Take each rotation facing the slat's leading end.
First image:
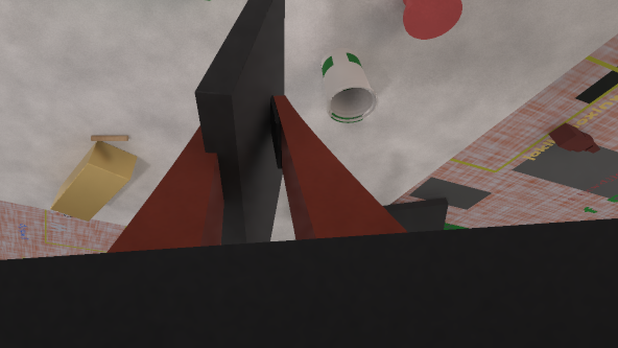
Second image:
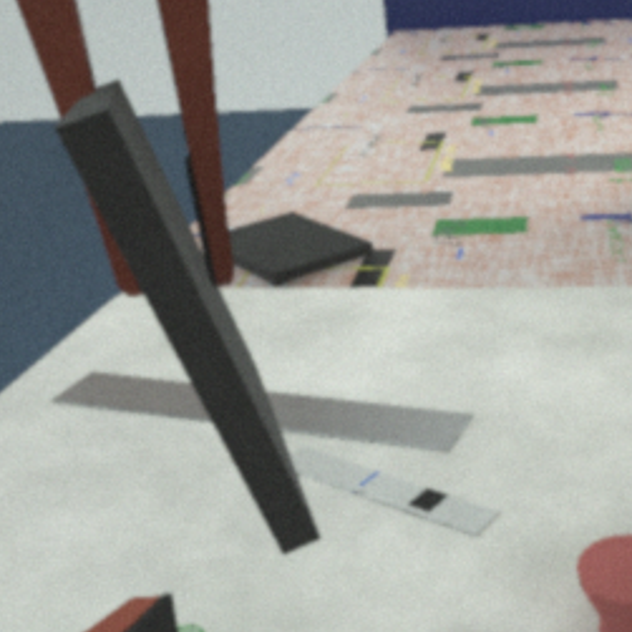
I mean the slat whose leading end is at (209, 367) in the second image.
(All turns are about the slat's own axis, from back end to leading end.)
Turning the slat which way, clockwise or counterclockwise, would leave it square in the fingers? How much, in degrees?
clockwise, 15°
